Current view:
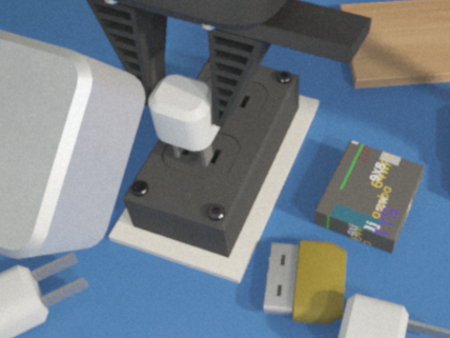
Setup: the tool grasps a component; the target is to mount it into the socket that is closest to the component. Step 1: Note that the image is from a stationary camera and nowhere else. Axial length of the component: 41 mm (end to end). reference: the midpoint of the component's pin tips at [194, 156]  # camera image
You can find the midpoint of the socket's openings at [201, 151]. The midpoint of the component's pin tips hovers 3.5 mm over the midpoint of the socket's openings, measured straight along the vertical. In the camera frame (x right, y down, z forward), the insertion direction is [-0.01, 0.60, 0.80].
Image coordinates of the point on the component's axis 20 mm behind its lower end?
[188, 127]
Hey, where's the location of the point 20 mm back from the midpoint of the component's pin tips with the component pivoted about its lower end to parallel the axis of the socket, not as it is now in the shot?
[188, 126]
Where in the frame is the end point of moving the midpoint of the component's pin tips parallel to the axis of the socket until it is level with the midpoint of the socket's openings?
[195, 161]
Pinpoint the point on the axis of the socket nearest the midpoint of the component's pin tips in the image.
[200, 146]
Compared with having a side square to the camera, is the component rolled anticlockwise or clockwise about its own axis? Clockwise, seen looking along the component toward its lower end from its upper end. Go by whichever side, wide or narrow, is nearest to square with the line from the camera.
clockwise
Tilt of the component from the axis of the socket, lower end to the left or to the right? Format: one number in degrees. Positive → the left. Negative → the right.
0
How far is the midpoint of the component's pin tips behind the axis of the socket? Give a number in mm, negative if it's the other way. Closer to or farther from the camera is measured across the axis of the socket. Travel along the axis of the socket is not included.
-4.6
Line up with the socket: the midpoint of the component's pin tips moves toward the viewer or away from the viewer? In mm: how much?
4.6 mm away
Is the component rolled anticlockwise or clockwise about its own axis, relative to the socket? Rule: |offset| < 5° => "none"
none
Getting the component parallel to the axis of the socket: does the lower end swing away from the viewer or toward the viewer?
toward
